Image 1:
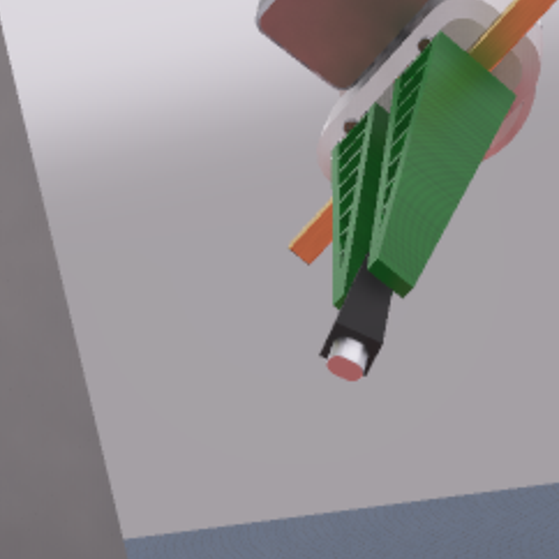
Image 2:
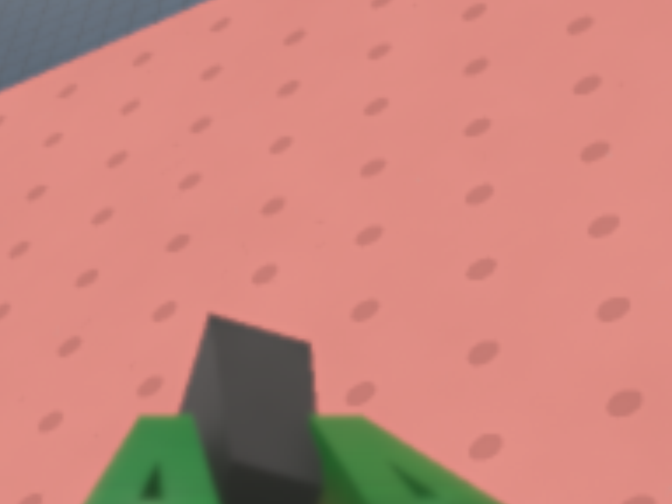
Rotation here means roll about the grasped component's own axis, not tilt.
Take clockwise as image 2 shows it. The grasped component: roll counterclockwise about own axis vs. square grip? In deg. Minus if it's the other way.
-16
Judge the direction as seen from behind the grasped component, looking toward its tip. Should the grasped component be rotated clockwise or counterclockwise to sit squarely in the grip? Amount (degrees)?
16° counterclockwise
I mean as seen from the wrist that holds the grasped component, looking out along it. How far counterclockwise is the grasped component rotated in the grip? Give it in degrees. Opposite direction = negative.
-16
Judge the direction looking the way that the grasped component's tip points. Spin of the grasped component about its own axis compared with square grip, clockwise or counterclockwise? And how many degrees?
16° clockwise
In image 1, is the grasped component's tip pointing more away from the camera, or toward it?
toward
